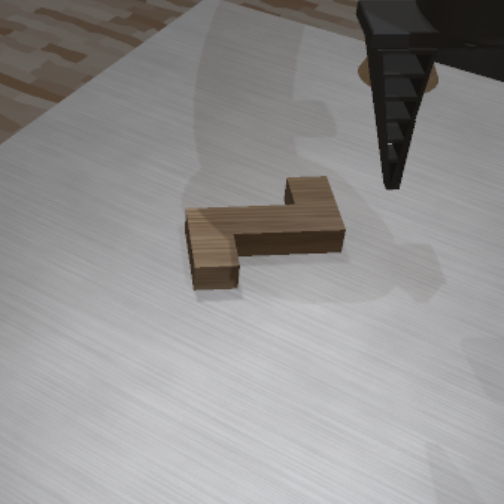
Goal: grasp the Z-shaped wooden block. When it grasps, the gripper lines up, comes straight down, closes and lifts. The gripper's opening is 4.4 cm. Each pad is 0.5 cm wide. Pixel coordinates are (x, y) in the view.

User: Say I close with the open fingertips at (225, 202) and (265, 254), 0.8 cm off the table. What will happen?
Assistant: It's held firmly, and lifts cleanly.
